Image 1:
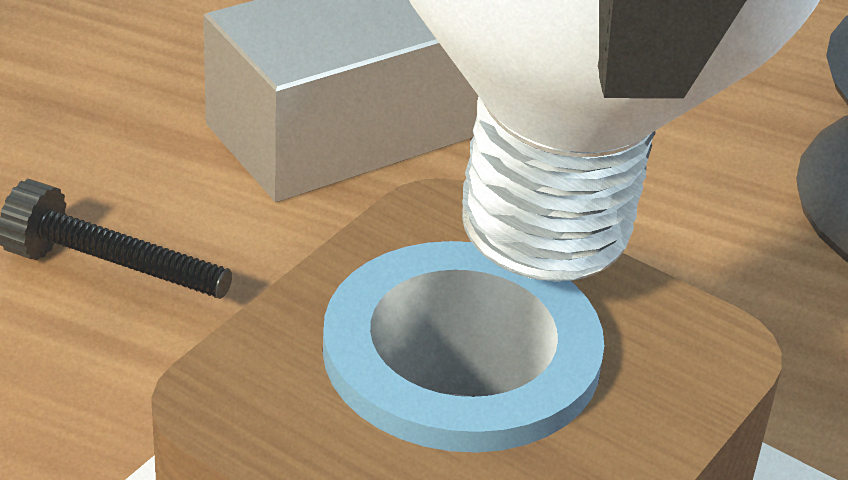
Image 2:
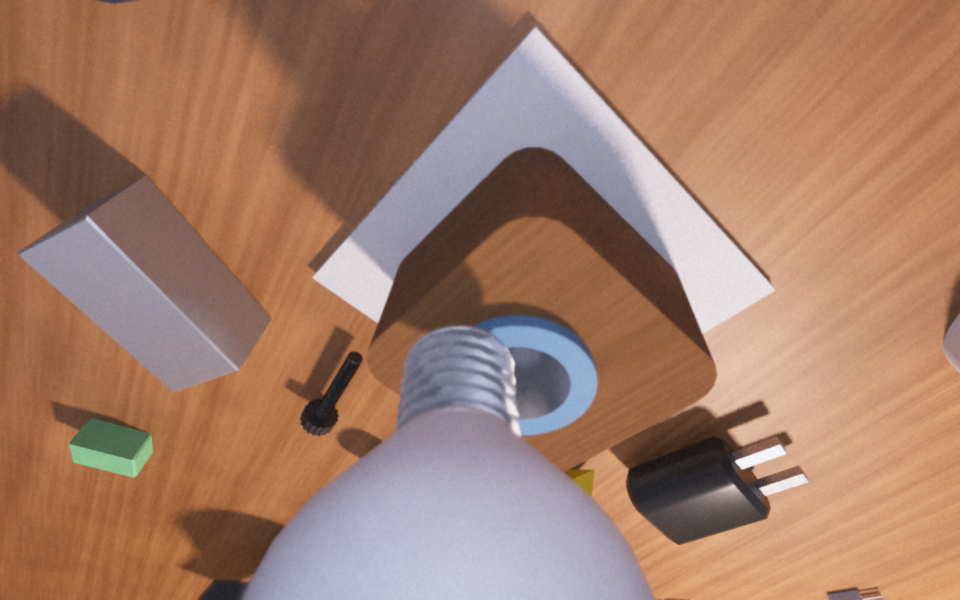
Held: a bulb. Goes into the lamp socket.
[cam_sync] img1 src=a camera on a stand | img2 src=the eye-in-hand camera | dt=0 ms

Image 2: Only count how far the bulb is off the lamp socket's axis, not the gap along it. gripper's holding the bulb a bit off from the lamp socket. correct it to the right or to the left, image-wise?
to the right

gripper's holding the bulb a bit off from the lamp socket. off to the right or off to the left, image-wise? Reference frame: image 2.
to the left

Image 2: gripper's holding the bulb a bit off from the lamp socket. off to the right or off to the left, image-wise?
to the left

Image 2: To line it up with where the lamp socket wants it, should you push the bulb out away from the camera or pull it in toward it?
Push out

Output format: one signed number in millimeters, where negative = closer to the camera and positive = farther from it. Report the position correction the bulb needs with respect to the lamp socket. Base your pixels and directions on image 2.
13

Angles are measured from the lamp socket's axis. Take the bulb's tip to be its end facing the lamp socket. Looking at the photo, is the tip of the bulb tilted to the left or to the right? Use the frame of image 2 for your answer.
To the left.

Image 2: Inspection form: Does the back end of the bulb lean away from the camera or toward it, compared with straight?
The back end leans 1.8° toward the camera.

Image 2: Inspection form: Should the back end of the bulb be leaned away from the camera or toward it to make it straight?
The back end should be leaned 1.8° away from the camera.

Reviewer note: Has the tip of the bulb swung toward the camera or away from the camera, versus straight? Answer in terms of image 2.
The tip has swung 1.8° away from the camera.
